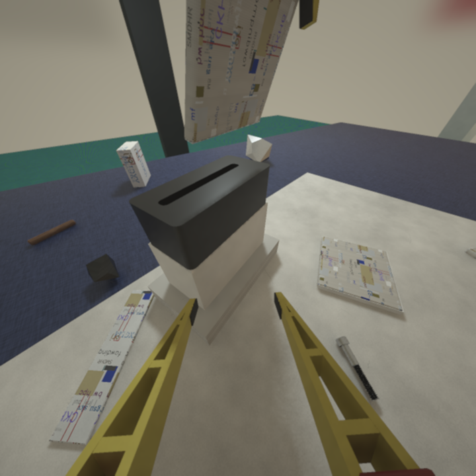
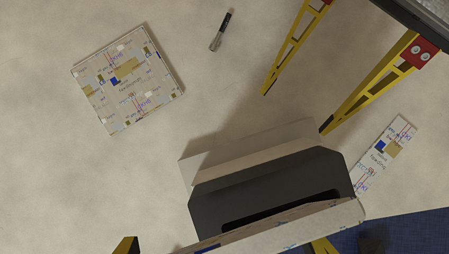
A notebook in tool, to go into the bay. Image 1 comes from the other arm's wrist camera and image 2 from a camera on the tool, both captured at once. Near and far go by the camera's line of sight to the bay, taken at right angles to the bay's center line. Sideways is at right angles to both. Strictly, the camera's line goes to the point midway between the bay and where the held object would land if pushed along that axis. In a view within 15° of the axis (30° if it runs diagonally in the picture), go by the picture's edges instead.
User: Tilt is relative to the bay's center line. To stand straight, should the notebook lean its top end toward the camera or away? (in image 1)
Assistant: away
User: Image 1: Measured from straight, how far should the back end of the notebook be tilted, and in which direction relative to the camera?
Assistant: 12°, away from the camera
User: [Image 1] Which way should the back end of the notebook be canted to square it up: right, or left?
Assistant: It should be canted left.
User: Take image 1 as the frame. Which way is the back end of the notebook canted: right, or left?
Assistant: It's canted right.
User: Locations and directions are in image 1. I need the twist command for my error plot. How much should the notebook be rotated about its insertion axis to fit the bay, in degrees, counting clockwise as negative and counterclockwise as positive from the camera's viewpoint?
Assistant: -2°
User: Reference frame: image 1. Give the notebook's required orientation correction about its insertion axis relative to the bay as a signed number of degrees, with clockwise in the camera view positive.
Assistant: 2°
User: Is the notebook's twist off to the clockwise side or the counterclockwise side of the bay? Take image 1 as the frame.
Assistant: counterclockwise
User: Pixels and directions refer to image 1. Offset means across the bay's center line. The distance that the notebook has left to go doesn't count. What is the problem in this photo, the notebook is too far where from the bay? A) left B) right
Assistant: B
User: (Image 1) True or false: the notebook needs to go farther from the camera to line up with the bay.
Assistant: False
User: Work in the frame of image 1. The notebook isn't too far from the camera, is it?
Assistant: Yes, it is.
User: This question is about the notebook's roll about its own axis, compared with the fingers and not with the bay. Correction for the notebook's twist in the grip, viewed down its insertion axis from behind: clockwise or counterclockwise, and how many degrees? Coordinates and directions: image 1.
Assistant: Clockwise 15°
